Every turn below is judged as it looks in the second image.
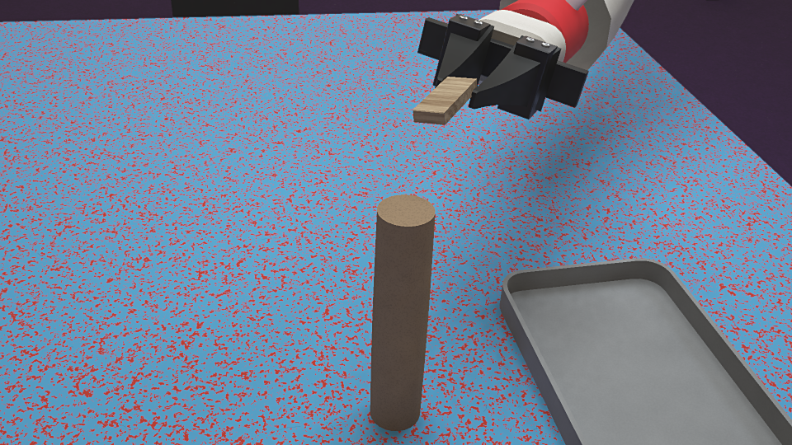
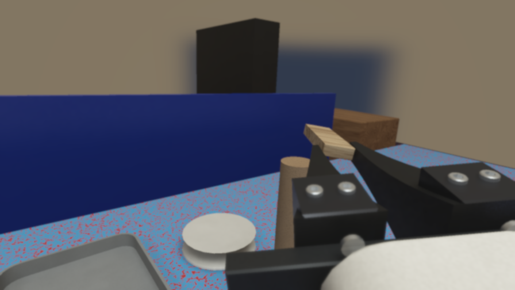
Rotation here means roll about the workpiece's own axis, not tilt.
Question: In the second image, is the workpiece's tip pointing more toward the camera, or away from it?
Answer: Away

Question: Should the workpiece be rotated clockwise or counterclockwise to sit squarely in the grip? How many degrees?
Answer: 15° counterclockwise
